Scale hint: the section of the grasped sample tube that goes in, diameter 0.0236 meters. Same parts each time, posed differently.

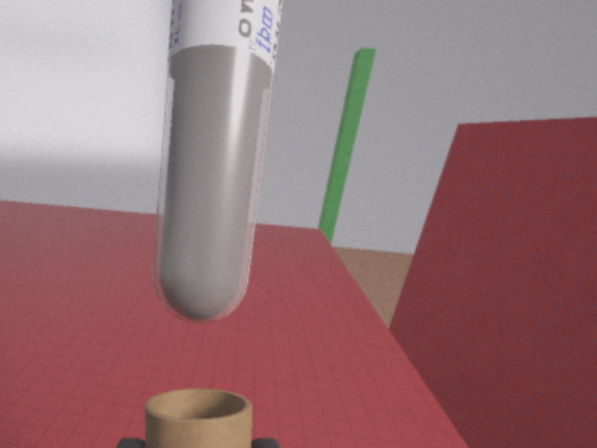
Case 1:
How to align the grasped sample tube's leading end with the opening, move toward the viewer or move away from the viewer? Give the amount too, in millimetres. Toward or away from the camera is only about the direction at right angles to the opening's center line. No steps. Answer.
Away, 1.8 mm

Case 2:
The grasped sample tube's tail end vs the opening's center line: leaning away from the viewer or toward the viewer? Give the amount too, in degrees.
Toward, 4°

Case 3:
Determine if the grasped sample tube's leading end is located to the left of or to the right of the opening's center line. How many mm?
Left, 0.6 mm

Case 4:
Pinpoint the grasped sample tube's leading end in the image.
(195,322)

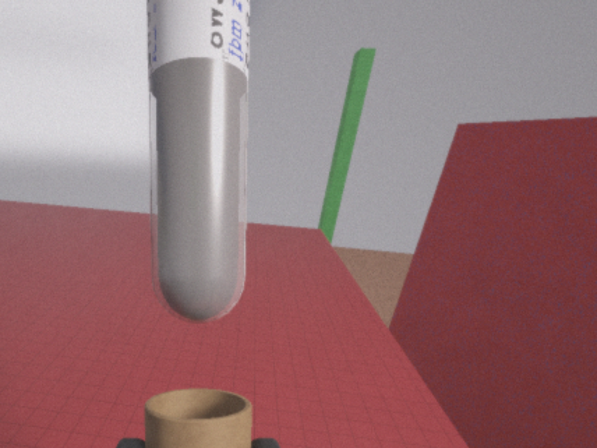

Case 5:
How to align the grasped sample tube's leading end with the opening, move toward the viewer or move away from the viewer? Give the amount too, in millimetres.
0.0 mm

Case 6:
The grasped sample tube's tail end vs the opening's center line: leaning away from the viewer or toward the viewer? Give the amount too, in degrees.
0°

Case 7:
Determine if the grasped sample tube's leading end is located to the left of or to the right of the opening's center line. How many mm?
0.0 mm

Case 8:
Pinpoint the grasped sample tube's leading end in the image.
(198,322)

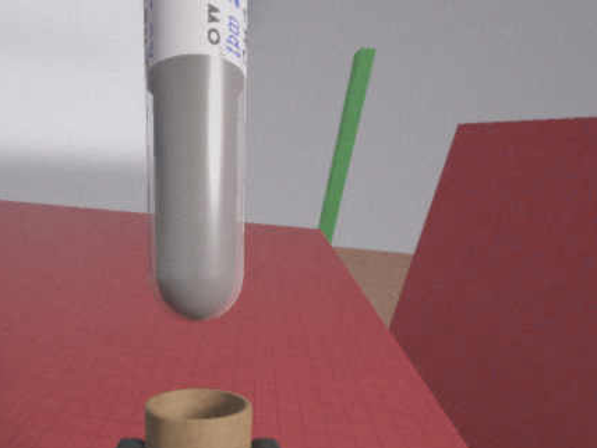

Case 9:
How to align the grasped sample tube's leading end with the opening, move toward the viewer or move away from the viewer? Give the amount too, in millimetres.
Away, 0.6 mm

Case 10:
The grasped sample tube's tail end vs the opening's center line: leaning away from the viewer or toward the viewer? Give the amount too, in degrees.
0°

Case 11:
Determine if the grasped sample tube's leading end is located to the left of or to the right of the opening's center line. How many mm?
Left, 0.5 mm

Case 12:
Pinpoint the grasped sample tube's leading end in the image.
(196,321)

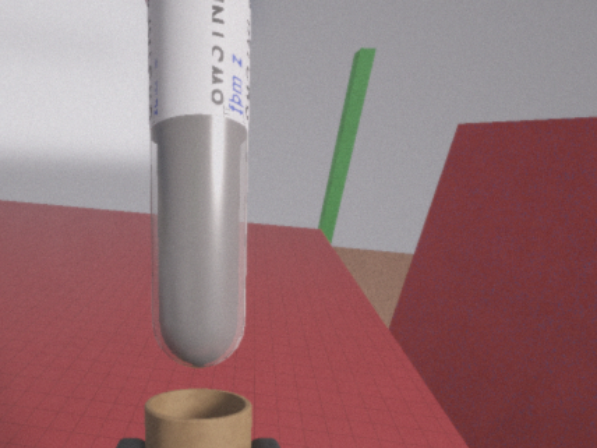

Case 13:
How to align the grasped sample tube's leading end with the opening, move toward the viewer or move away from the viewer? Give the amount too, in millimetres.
Away, 0.5 mm

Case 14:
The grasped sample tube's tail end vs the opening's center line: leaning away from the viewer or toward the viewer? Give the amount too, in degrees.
0°

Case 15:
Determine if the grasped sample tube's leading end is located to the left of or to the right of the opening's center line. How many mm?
Right, 0.1 mm

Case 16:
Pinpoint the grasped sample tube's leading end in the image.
(198,366)

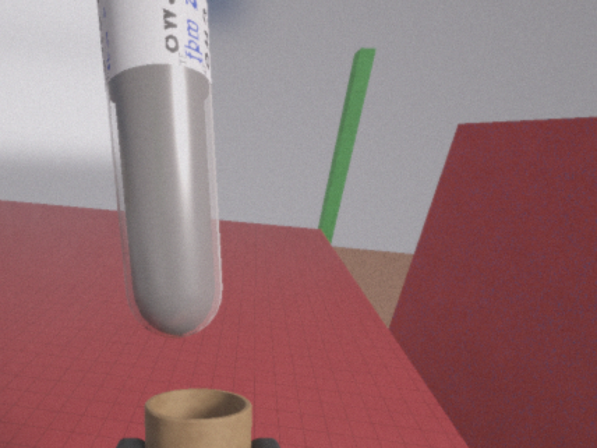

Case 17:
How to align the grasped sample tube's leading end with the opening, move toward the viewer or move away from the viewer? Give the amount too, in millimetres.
Away, 2.4 mm

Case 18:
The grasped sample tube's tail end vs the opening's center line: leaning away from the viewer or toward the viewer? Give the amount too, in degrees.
Toward, 2°

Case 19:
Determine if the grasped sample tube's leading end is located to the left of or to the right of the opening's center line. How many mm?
Left, 5.1 mm

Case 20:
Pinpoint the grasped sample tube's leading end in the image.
(177,336)

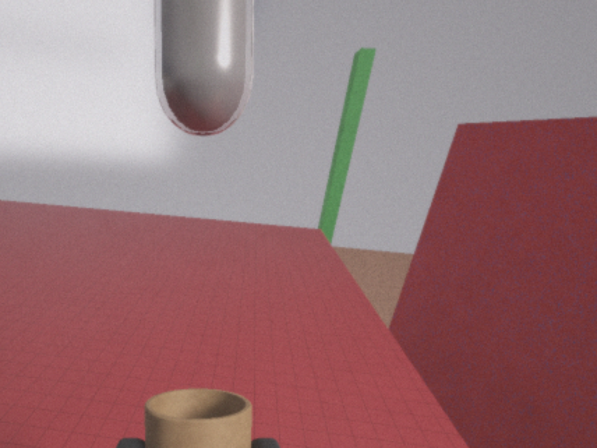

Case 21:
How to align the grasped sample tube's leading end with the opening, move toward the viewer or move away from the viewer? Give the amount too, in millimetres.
Toward, 1.7 mm

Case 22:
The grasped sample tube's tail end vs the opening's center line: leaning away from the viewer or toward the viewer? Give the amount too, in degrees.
0°

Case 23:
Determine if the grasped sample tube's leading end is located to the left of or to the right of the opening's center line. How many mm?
Right, 1.3 mm

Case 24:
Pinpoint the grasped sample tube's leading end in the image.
(203,132)
